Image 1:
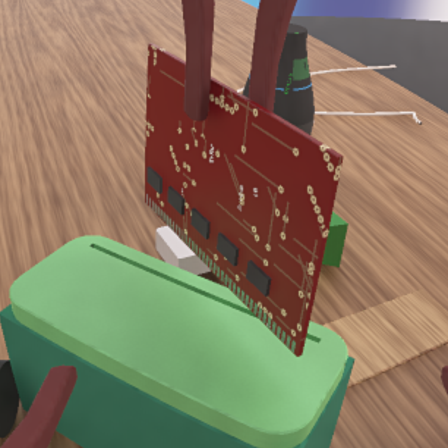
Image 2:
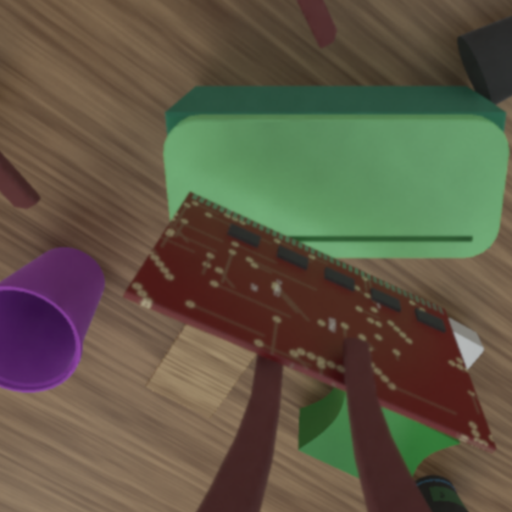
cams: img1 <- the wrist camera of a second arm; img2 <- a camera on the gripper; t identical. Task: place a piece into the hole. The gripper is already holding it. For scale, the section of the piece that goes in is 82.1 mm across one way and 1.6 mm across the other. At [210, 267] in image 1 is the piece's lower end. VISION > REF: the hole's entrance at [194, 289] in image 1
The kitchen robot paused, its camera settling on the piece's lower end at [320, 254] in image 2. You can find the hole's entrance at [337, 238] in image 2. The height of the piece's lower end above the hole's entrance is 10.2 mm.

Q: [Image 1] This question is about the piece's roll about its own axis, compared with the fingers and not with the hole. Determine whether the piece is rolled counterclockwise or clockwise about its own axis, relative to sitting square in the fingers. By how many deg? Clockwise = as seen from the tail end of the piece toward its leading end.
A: 27° clockwise
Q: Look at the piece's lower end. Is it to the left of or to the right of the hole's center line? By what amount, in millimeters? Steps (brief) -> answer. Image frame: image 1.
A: Leading end at [210, 267], hole at [194, 289]
Gap along the axis ≈ 10.2 mm
Pushed straight in, it lands at [209, 295]
Its miss has a component of 14.9 px right
Scale that way ≈ 3.32 px/mm
Offset = 14.9 / 3.32 = 4.5 mm
Answer: 4.5 mm right
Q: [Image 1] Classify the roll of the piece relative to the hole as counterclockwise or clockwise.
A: Clockwise
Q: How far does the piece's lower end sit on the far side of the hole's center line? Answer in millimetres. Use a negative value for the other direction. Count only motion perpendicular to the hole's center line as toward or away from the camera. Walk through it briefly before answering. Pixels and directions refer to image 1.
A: Image 1: leading end at [210, 267], hole at [194, 289]
Image 2: leading end at [320, 254], hole at [337, 238]
Let g be the gap along the axis, d the offset away from image 1's camera, and s the offset to the right in image 1
s ≈ 4.5 mm
In image 1 it looks 6.4 mm out along the axis: 0.78 g + 0.63 d - 0.01 s = 6.4
In image 2 it looks 4.0 mm out along the axis: 0.42 g + 0.83 d + 0.38 s = 4.0
Solving: g = 10.2 mm, d = -2.4 mm
Answer: -2.4
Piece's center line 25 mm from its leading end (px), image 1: [216, 192]
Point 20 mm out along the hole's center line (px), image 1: [196, 234]
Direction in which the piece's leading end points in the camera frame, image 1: [-0.11, 0.83, 0.55]
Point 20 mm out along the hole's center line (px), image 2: [340, 269]
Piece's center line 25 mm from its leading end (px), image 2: [320, 299]
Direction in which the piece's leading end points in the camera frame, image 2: [0.02, -0.37, 0.93]
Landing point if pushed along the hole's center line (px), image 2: [320, 239]
